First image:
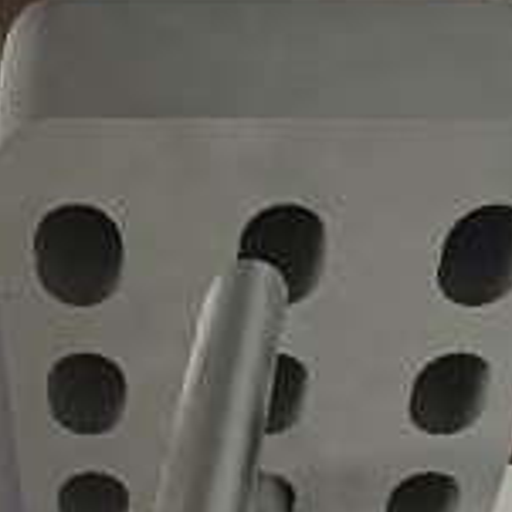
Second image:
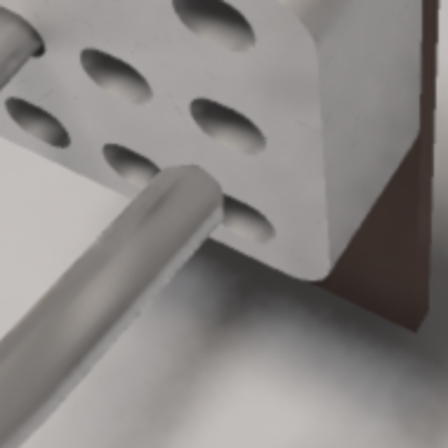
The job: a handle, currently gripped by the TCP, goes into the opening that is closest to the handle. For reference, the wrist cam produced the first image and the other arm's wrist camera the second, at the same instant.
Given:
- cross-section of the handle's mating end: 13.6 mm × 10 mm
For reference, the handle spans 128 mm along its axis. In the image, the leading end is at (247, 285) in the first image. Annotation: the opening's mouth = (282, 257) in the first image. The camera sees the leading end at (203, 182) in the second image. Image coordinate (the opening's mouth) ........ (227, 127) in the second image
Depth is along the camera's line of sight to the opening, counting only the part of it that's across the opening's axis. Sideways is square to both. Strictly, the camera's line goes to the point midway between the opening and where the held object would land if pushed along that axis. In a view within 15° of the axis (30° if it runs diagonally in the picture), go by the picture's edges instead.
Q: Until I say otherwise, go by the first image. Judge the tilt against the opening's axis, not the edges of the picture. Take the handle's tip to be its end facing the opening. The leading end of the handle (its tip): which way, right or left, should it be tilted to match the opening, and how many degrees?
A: Left, 10°
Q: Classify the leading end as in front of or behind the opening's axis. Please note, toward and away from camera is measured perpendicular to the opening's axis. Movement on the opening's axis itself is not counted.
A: in front
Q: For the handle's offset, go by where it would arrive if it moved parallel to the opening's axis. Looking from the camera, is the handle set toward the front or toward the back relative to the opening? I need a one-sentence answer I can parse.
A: It is set toward the front.
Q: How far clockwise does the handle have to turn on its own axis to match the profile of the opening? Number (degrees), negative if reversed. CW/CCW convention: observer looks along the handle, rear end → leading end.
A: -25
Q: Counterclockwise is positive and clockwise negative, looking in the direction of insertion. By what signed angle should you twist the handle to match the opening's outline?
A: +25°
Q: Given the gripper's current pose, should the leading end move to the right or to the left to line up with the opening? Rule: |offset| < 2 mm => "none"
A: right
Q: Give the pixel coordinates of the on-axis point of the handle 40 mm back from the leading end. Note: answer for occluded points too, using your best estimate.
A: (207, 484)
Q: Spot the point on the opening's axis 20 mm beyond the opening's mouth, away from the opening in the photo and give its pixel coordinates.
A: (290, 339)
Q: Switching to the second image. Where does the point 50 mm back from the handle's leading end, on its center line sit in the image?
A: (17, 386)
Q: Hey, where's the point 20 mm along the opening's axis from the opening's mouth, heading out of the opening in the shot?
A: (167, 207)
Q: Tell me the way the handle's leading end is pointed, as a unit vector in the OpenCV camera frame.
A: [0.49, -0.54, 0.69]
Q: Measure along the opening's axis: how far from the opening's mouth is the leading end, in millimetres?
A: 15.7 mm
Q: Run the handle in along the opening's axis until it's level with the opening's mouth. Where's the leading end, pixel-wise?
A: (251, 118)
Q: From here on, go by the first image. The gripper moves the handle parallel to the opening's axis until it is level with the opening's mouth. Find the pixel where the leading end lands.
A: (243, 222)
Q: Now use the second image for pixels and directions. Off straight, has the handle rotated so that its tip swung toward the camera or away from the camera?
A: Away from the camera
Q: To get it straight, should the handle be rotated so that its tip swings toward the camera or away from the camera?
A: Toward the camera
